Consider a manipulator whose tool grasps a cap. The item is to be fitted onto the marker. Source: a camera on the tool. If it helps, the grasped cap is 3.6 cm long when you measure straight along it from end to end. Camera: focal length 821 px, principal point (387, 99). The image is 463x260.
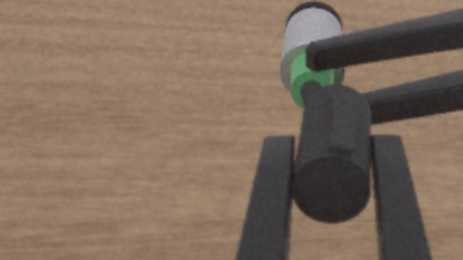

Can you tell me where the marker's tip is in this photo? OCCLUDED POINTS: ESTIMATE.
(311, 104)
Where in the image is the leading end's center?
(337, 114)
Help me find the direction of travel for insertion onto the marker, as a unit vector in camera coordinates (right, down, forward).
[-0.07, -0.37, 0.92]
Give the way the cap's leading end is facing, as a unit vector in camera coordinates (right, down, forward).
[-0.02, -0.44, 0.90]
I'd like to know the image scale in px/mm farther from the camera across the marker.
3.4
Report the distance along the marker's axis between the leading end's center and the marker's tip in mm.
14.0 mm
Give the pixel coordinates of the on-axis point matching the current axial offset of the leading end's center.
(310, 125)
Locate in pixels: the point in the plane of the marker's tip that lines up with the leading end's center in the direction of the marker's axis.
(336, 93)
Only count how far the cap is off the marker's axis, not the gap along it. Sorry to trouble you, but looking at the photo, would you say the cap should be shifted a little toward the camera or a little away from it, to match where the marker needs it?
away
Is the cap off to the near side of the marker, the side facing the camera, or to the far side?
near
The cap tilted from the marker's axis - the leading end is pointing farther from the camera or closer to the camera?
closer
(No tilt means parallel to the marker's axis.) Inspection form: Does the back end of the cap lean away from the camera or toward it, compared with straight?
The back end leans 4° away from the camera.
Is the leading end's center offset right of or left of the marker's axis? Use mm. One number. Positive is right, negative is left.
6.8
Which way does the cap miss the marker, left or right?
right
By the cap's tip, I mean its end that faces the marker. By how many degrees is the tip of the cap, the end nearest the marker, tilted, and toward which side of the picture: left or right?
3° to the right
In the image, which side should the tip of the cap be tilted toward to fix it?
Left
